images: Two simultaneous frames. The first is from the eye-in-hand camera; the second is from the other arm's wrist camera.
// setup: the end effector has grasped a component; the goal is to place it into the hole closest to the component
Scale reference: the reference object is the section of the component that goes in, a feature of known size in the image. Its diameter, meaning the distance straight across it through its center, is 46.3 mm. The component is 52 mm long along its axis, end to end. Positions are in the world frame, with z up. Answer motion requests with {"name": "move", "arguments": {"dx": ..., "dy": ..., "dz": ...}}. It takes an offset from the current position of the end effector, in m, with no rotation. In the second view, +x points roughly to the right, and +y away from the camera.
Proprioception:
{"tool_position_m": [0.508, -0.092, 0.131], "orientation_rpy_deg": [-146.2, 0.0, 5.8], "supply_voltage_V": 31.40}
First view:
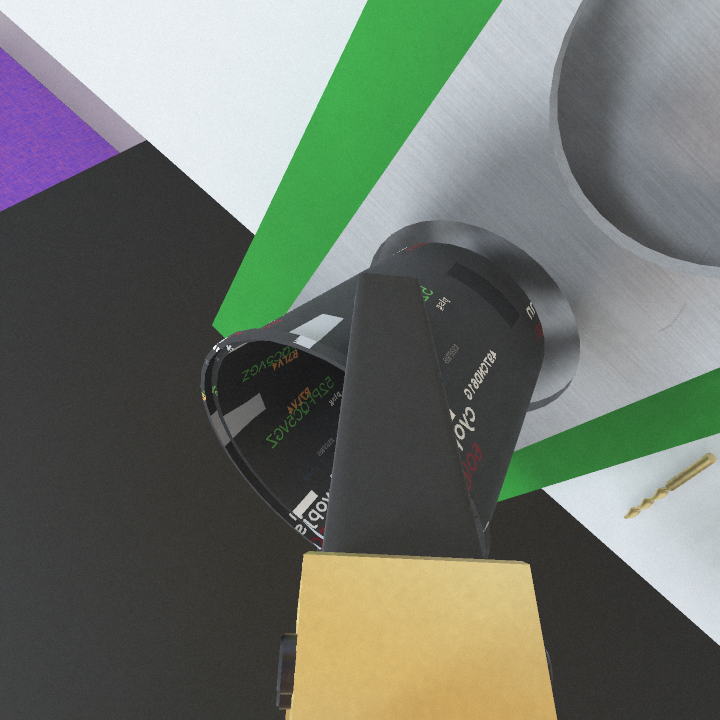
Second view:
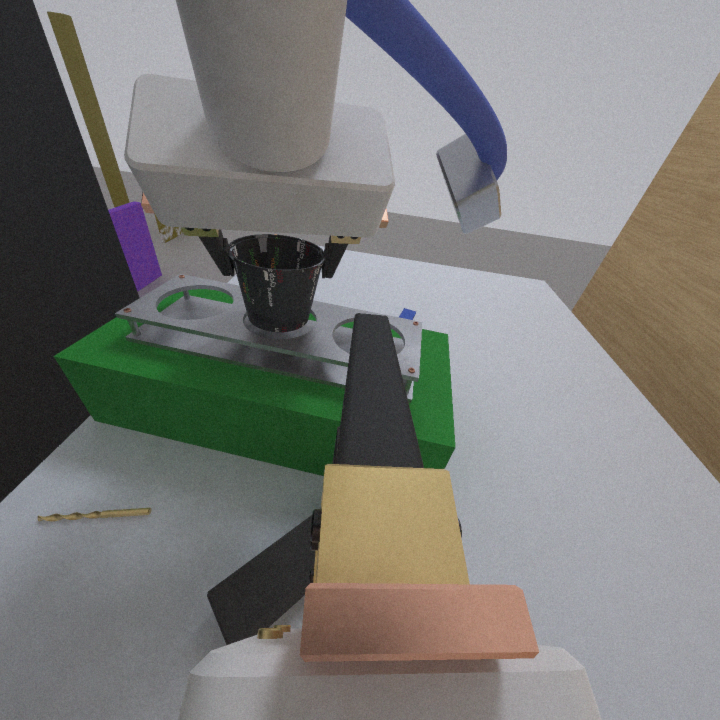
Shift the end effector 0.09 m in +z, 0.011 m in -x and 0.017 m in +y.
{"name": "move", "arguments": {"dx": -0.011, "dy": 0.017, "dz": 0.090}}
